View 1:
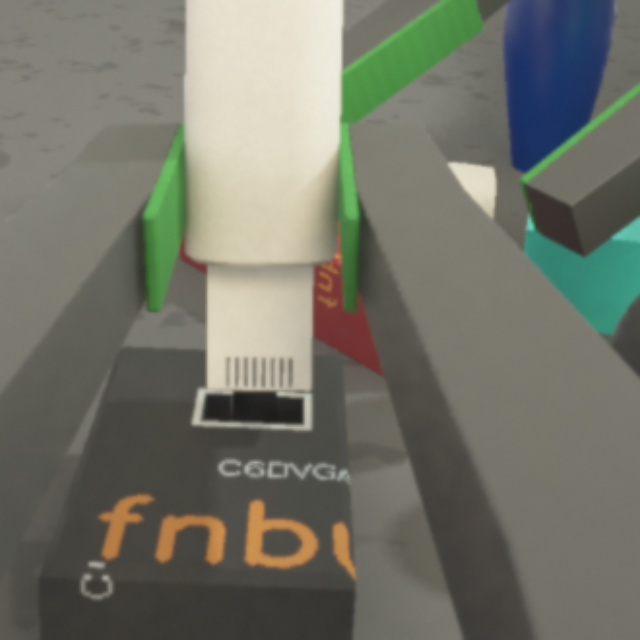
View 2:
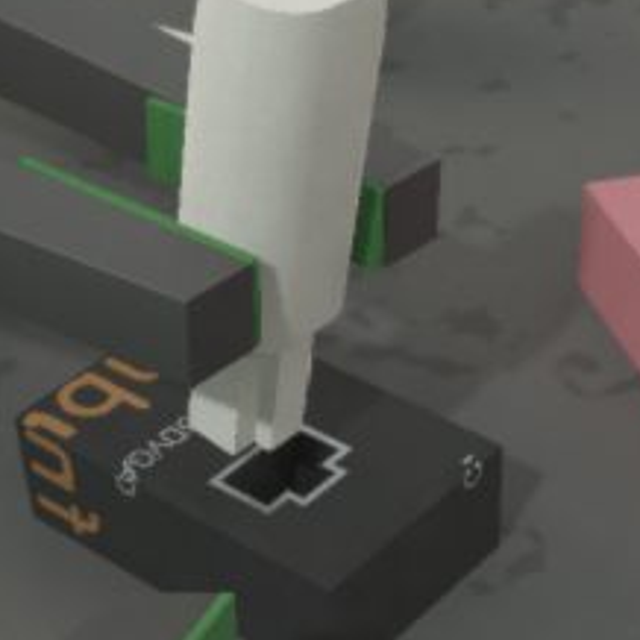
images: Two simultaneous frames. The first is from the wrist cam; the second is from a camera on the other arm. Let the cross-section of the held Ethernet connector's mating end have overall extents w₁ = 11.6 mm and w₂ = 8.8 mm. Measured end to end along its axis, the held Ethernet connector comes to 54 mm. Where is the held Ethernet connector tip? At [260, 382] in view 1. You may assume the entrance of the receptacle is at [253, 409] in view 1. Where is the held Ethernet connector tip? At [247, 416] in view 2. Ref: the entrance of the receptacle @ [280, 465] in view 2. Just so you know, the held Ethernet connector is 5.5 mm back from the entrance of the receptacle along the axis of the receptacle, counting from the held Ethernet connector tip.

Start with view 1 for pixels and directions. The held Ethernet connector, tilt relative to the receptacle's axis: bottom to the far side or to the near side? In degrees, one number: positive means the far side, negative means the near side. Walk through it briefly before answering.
If it were straight, the held Ethernet connector would be seen about 63° from end-on
It's seen about 72° from end-on
Its upper end leans 72 - 63 = 9° to the far side, so its bottom points to the near side
=> -9
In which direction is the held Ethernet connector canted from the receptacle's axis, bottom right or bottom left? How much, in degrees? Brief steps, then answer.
Bottom at [260, 382]
30 mm back along its center line: [263, 121]
If it were straight, that would be at [269, 130]
The difference has a component of 7.1 px left
At about 9.18 px/mm, that's 7.1 / 9.18 = 0.8 mm
Its upper end leans asin(0.8 / 30) = 2° that way, so its bottom points right
=> Right, 2°
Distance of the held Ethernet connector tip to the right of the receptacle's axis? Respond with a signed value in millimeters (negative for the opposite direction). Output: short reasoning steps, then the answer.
Bottom at [260, 382], receptacle at [253, 409]
Gap along the axis ≈ 5.5 mm
Pushed straight in, it lands at [258, 424]
Its miss has a component of 5.6 px right
Scale that way ≈ 8.51 px/mm
Offset = 5.6 / 8.51 = 0.7 mm
=> 0.7
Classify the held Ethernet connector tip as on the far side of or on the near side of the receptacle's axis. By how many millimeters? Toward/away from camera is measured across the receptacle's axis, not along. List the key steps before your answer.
View 1: bottom at [260, 382], receptacle at [253, 409]
View 2: bottom at [247, 416], receptacle at [280, 465]
Let g be the gap along the axis, d the offset away from view 1's camera, and s the offset to the right in view 1
s ≈ 0.7 mm
In view 1 it looks 3.1 mm out along the axis: 0.88 g + 0.48 d = 3.1
In view 2 it looks 5.6 mm out along the axis: 0.78 g - 0.43 d - 0.46 s = 5.6
Solving: g = 5.5 mm, d = -3.7 mm
=> Near side, 3.7 mm
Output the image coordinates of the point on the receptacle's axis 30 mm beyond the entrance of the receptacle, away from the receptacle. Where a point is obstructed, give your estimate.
[262, 168]
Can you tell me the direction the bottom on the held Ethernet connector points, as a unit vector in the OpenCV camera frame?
[-0.02, 0.99, 0.15]
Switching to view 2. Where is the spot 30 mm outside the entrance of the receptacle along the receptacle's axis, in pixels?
[265, 229]
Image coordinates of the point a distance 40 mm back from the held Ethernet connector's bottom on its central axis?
[281, 99]
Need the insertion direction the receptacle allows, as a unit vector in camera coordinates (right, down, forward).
[-0.06, 0.70, 0.72]
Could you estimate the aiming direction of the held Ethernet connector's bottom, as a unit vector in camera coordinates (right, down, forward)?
[-0.20, 0.64, 0.74]
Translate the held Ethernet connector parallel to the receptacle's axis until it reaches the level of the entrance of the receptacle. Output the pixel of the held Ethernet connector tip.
[251, 456]
